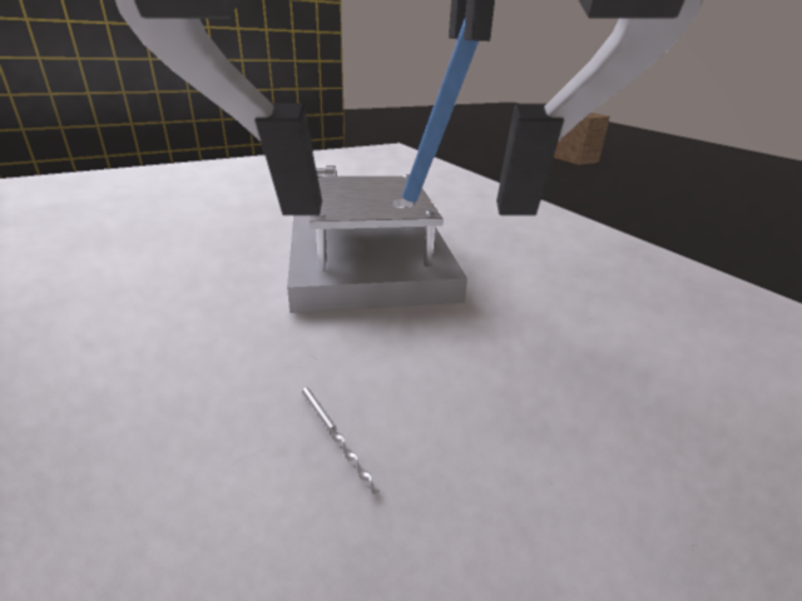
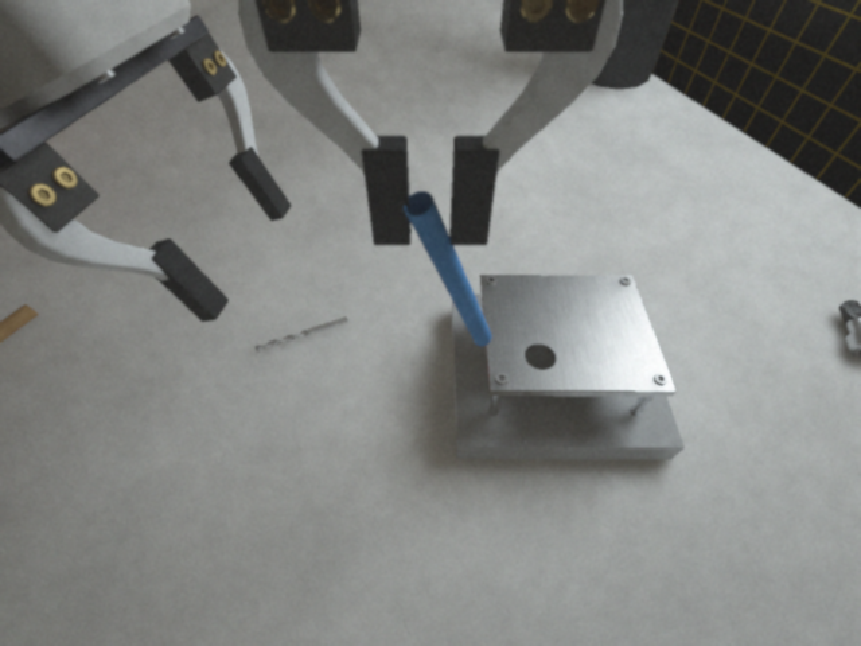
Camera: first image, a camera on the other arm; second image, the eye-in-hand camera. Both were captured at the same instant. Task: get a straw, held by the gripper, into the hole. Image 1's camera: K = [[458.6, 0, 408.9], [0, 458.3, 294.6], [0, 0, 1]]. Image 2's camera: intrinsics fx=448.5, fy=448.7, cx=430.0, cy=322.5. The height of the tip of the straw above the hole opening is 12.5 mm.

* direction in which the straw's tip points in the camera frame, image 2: [0.28, 0.40, 0.87]
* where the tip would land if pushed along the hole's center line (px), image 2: (480, 353)
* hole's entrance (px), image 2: (540, 356)
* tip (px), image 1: (409, 197)
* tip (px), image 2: (482, 337)
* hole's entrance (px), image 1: (402, 203)
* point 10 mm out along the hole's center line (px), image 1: (403, 185)
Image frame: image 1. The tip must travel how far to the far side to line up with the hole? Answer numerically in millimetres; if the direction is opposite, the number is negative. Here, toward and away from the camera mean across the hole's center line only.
27.1
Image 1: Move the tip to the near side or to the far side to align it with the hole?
far side
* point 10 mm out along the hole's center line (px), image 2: (544, 343)
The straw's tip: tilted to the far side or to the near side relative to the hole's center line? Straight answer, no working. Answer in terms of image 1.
far side
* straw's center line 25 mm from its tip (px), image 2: (471, 313)
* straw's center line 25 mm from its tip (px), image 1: (426, 153)
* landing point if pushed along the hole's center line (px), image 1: (408, 221)
